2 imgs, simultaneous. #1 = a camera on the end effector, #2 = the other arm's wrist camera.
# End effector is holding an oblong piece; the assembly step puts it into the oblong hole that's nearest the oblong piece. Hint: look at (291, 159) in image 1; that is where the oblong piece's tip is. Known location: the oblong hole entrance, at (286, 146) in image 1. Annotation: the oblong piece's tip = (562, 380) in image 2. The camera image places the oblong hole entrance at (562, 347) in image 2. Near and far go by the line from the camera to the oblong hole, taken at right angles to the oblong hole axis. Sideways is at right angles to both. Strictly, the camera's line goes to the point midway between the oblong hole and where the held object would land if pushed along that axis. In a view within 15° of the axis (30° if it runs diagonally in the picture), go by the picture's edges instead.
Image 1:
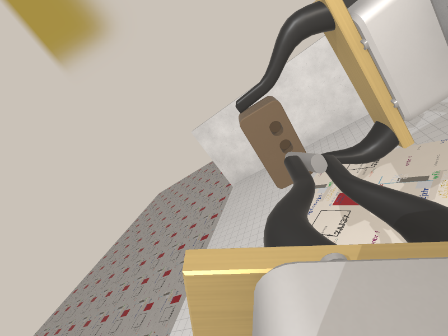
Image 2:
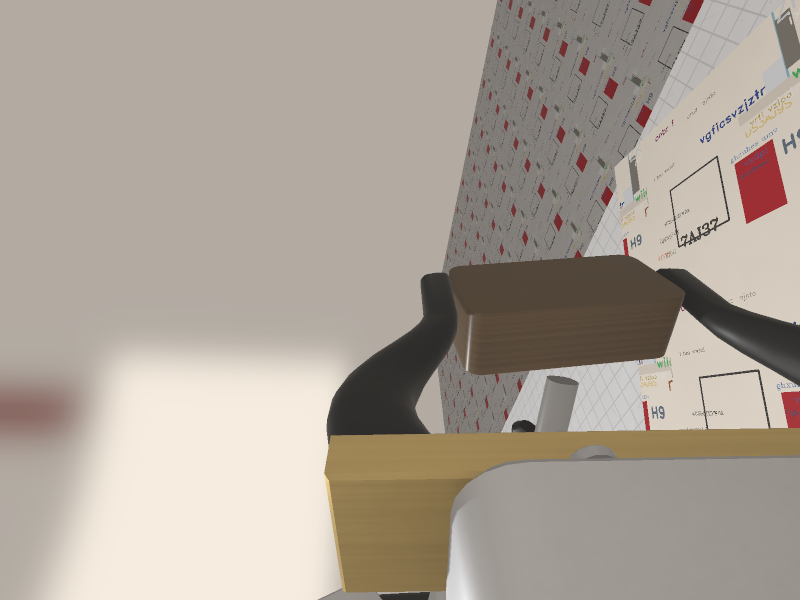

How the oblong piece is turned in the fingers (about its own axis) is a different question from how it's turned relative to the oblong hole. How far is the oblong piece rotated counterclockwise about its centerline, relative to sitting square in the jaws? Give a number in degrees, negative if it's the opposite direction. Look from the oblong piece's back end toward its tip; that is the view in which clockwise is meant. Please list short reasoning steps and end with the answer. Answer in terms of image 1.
Across its tip, its midline runs from (287, 152) to (295, 165)
Square in the fingers, that would run from (291, 151) to (291, 167)
So it's rolled about 31° counterclockwise
=> 31
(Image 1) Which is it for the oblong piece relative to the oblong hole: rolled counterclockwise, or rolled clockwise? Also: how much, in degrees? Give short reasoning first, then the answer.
Across its tip, its midline runs from (287, 152) to (295, 165)
Matched to the oblong hole, that would run from (287, 152) to (295, 165)
So it's rolled about 0°
=> 0 degrees
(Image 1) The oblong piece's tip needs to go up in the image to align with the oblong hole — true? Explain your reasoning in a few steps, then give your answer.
Tip at (291, 159), oblong hole at (286, 146)
Gap along the axis ≈ 11.1 mm
Pushed straight in, it lands at (286, 151)
Its miss has a component of 4.7 px down in the image
Scale that way ≈ 1.76 px/mm
Offset = 4.7 / 1.76 = 2.7 mm
=> Yes
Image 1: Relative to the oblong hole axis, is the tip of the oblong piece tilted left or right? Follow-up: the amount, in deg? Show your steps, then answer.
Tip at (291, 159)
20 mm back along its center line: (311, 162)
If it were straight, that would be at (303, 177)
The difference has a component of 6.5 px right
At about 2.38 px/mm, that's 6.5 / 2.38 = 2.7 mm
Its back end leans asin(2.7 / 20) = 8° that way, so its tip points left
=> Left, 8 degrees
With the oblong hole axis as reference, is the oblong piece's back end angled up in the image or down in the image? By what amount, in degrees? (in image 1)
Up, 19 degrees
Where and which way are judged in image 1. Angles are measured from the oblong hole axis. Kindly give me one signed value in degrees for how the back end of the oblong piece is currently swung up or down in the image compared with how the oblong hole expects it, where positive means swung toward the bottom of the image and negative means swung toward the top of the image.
-19°
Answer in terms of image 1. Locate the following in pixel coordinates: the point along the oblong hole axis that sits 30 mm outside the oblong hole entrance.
(302, 171)
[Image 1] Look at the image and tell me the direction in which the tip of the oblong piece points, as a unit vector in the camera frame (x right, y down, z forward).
[-0.13, -0.10, 0.99]
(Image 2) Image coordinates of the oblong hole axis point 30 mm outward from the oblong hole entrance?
(544, 437)
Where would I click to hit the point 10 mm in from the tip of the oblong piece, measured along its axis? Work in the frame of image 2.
(554, 416)
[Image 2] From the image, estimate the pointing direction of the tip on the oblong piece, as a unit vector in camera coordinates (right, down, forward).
[0.15, -0.97, -0.19]
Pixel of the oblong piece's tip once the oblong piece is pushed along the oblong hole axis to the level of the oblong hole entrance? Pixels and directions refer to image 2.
(570, 344)
